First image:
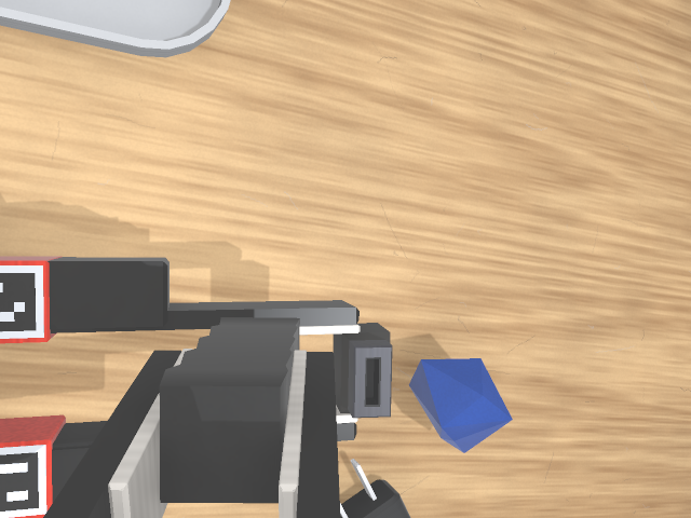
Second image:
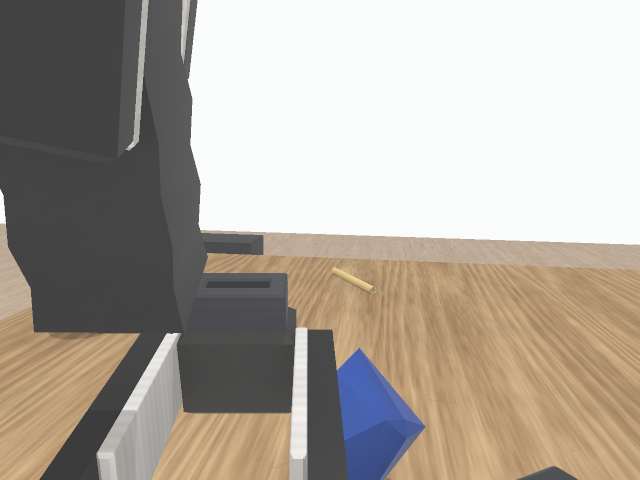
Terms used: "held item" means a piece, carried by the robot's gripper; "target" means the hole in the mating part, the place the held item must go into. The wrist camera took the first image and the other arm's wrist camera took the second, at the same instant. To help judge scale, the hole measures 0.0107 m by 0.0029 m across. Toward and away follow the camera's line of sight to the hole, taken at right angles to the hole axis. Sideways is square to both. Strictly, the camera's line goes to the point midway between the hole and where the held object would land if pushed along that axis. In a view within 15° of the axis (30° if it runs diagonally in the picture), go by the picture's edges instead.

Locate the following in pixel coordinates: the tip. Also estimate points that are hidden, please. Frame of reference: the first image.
(263, 350)

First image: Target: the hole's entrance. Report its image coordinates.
(372, 382)

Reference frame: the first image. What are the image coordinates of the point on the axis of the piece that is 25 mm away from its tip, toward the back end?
(248, 382)

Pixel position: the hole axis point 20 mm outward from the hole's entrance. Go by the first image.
(394, 409)

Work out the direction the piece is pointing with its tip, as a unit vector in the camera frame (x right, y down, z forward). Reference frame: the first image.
[-0.02, -0.07, 1.00]

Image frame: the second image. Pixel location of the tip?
(137, 329)

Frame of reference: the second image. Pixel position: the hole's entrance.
(237, 283)

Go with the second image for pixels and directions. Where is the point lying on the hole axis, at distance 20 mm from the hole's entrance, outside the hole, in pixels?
(231, 168)

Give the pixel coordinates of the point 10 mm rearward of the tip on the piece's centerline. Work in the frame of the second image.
(124, 259)

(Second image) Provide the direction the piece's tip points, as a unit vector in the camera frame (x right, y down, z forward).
[-0.01, 0.87, 0.48]

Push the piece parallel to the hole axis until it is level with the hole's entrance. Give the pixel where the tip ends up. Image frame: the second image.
(143, 369)

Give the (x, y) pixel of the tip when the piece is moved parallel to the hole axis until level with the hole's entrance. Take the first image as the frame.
(262, 344)

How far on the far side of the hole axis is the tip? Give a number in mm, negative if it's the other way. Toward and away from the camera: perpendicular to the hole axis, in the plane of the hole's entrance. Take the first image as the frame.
-19.6

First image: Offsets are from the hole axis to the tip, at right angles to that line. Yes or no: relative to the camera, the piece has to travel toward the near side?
No

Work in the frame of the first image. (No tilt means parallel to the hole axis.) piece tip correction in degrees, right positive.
-7

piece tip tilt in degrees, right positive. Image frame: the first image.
7
